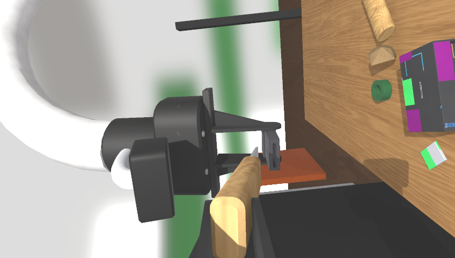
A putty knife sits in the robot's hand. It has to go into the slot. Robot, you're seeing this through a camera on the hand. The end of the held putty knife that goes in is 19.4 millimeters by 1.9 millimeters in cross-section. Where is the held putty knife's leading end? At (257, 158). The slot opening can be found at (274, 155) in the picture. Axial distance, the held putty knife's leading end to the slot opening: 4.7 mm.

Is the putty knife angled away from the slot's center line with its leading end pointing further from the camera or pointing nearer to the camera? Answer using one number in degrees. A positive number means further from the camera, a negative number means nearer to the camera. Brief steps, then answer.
Leading end at (257, 158)
50 mm back along its center line: (251, 173)
If it were straight, that would be at (264, 192)
The difference has a component of 20.3 px nearer to the camera
At about 1.57 px/mm, that's 20.3 / 1.57 = 12.9 mm
Its rear end leans asin(12.9 / 50) = 15° that way, so its leading end points further from the camera
Final answer: 15
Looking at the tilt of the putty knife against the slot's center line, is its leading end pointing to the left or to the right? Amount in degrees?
Right, 5°
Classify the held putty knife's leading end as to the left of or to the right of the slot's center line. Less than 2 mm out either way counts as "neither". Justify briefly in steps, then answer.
Leading end at (257, 158), slot at (274, 155)
Gap along the axis ≈ 4.7 mm
Pushed straight in, it lands at (257, 156)
Its miss has a component of 16.8 px to the left
Scale that way ≈ 1.28 px/mm
Offset = 16.8 / 1.28 = 13.1 mm
Final answer: Left
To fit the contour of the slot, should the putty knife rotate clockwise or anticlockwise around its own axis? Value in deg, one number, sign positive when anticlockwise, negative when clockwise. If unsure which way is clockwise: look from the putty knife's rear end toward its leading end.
1
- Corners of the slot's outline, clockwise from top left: (272, 143), (276, 143), (276, 167), (273, 167)
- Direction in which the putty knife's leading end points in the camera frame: [0.18, -0.04, 0.98]
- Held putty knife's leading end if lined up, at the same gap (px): (275, 157)
